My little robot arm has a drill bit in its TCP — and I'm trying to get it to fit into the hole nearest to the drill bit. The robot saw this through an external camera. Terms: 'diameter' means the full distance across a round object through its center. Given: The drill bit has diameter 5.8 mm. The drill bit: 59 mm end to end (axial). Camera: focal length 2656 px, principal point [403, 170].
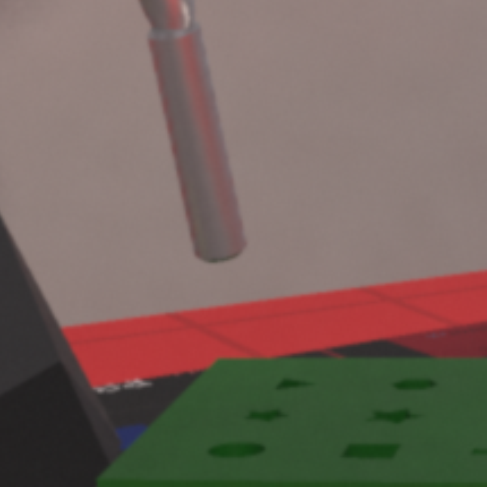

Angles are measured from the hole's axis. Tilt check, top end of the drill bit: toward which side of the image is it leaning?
Left

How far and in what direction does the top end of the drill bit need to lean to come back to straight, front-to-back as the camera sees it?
12.2° away from the camera
